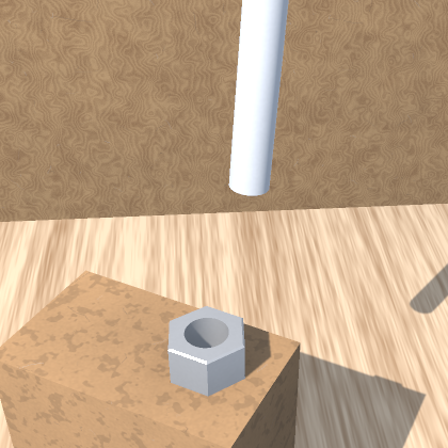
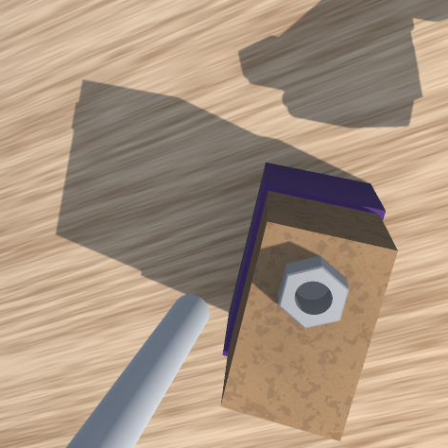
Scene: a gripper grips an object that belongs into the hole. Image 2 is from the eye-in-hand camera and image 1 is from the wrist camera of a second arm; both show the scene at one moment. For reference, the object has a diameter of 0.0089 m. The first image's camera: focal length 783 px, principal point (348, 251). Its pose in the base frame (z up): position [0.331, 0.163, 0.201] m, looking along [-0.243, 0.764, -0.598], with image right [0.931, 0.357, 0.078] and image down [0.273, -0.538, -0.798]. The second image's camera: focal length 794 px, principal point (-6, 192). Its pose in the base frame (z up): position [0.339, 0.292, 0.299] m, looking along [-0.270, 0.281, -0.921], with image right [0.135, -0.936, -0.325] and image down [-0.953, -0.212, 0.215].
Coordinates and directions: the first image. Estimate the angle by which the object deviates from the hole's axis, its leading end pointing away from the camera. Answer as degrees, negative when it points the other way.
-5
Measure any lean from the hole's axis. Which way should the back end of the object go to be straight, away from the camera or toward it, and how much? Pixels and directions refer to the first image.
Toward the camera, 5 degrees.
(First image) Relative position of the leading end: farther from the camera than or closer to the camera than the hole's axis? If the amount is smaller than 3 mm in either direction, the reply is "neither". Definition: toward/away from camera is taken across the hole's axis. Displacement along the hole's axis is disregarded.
farther
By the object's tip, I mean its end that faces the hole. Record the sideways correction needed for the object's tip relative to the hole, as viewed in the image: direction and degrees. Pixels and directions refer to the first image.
Right, 4°
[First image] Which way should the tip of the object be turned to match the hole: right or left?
Right
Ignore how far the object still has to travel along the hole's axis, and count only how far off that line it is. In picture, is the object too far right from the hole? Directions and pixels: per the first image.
Yes
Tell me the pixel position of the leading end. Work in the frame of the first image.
(249, 186)
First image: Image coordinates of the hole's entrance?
(206, 332)
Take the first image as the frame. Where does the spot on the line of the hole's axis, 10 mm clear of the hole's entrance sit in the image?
(205, 295)
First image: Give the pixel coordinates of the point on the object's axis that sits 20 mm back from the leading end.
(256, 101)
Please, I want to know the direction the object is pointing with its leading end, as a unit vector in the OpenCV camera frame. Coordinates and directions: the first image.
[-0.14, 0.84, 0.52]
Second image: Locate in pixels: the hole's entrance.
(313, 298)
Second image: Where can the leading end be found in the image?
(191, 311)
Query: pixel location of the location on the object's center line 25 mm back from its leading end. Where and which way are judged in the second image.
(169, 345)
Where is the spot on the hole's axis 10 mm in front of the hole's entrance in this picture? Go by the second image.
(315, 311)
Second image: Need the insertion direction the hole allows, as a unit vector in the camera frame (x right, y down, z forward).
[0.32, -0.21, 0.92]
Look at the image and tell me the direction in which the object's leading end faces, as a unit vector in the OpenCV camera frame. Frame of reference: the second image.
[0.42, -0.16, 0.89]
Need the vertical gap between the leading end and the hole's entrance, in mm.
18
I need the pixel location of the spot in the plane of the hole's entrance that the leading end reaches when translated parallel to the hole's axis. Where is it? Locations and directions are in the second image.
(197, 287)
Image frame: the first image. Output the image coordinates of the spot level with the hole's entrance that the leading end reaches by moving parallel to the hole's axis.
(249, 251)
